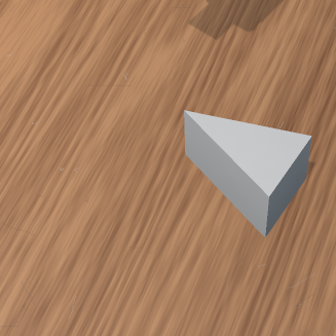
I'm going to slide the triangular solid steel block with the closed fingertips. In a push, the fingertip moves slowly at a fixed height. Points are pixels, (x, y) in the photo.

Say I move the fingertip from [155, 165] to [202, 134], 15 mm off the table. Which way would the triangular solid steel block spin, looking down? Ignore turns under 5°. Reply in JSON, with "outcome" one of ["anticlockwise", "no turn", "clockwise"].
{"outcome": "clockwise"}
